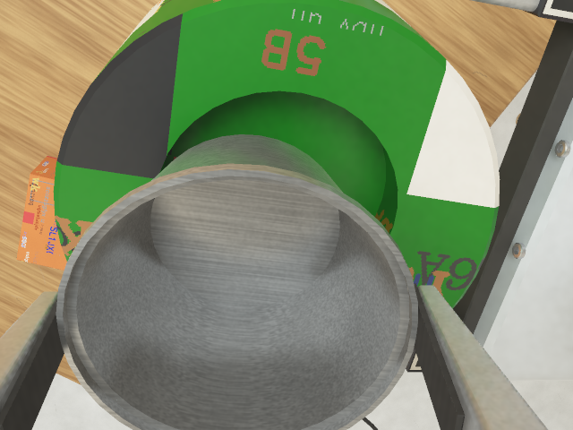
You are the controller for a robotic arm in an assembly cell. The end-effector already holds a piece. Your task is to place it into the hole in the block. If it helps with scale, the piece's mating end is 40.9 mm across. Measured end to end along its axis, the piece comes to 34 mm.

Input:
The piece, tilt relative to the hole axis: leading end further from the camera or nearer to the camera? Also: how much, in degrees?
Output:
0.0°
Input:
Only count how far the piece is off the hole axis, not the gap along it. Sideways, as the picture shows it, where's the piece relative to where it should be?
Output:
Too far left
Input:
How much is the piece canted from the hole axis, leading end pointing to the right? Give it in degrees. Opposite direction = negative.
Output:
1.1
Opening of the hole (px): [277, 208]
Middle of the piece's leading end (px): [245, 227]
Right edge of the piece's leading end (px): [344, 225]
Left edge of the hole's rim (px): [156, 212]
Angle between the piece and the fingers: 0.0°
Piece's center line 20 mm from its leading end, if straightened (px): [244, 282]
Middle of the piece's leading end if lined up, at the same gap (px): [279, 227]
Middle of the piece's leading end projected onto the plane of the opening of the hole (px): [246, 208]
